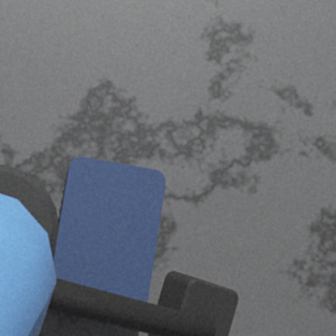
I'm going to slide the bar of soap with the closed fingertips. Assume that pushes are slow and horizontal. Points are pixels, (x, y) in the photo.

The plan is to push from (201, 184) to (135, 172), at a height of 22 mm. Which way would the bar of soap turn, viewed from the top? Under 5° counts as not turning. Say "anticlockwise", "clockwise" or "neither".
anticlockwise
